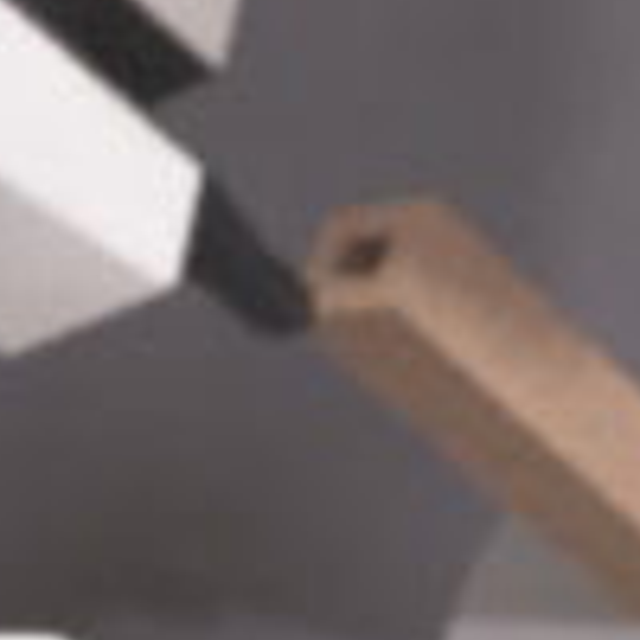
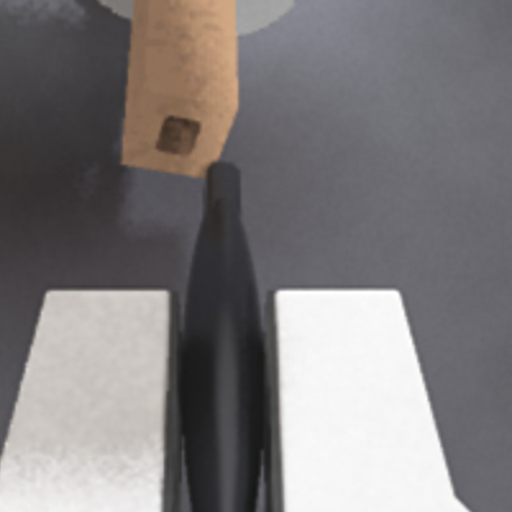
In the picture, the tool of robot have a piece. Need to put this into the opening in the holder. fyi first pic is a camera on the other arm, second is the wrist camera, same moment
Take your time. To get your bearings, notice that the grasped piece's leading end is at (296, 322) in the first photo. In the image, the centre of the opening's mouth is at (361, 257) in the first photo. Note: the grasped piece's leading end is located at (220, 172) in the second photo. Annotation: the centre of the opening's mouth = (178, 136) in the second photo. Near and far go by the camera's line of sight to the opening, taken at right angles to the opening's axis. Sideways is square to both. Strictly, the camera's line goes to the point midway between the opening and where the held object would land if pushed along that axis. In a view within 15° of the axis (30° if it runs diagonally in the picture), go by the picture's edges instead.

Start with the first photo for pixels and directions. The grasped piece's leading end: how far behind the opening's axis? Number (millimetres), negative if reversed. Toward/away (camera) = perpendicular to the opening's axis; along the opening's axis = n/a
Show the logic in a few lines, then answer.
The first photo: tip at (296, 322), opening at (361, 257)
The second photo: tip at (220, 172), opening at (178, 136)
Let g be the gap along the axis, d the offset away from the first photo's camera, and s the offset downward in the first photo
s ≈ 6.3 mm
In the first photo it looks 0.3 mm out along the axis: 0.82 g + 0.58 d - 0.01 s = 0.3
In the second photo it looks 4.2 mm across the axis (right is positive): -0.71 d + 0.71 s = 4.2
Solving: g = 0.2 mm, d = 0.4 mm
Answer: 0.4
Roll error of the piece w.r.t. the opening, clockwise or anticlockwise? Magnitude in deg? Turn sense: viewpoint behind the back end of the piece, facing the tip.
6° anticlockwise
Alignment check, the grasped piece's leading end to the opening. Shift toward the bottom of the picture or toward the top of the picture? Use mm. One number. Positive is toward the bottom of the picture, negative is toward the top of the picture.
-6.3
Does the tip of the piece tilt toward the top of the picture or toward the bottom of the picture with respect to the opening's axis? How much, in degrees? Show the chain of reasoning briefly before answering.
Tip at (296, 322)
10 mm back along its center line: (206, 242)
If it were straight, that would be at (206, 242)
The difference has a component of 0.0 px toward the bottom of the picture
At about 14.94 px/mm, that's 0.0 / 14.94 = 0.0 mm
Its back end leans asin(0.0 / 10) = 0° that way
Answer: 0°
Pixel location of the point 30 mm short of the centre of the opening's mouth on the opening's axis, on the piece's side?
(79, 0)
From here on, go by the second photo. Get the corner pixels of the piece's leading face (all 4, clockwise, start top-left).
(211, 160), (234, 162), (229, 184), (206, 182)
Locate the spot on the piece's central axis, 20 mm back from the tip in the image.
(222, 351)
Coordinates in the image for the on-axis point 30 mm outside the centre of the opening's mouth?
(170, 429)
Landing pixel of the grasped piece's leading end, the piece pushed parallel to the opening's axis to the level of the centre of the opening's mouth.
(220, 171)
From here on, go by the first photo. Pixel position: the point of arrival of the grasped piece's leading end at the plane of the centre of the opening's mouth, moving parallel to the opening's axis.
(298, 323)
